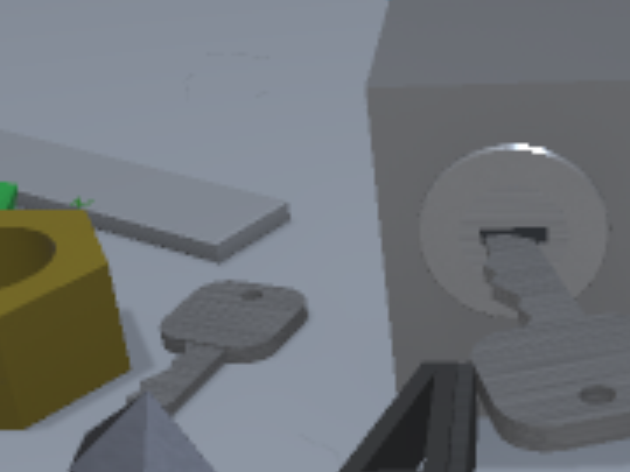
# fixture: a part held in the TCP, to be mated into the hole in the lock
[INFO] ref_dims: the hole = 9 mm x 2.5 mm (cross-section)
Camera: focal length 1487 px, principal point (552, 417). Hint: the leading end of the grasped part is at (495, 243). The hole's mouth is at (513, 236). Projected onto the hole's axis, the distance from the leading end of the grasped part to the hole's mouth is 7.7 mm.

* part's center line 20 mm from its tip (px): (537, 310)
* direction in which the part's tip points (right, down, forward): [-0.28, -0.50, 0.82]
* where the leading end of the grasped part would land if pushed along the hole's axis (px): (496, 217)

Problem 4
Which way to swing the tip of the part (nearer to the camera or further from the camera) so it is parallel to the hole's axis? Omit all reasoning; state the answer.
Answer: nearer

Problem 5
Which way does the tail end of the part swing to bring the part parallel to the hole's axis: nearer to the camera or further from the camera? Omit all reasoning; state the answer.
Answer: further

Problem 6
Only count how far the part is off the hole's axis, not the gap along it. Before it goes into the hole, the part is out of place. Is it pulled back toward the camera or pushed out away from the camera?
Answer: Pulled back

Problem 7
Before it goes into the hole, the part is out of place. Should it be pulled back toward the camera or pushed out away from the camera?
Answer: Pushed out
